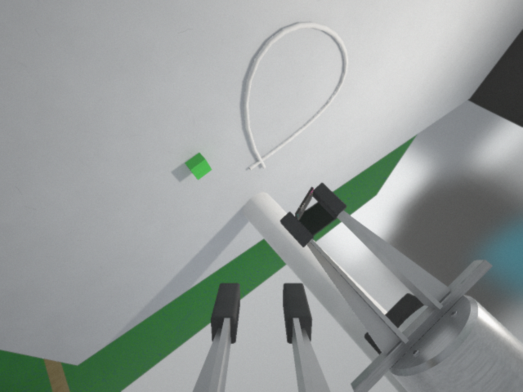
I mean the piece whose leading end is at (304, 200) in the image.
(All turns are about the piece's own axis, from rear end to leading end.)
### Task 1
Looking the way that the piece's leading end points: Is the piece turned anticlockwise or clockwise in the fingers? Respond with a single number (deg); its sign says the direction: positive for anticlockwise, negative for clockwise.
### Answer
-16

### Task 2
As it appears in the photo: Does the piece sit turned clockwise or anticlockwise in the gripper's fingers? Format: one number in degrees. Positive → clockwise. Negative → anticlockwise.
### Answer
-16
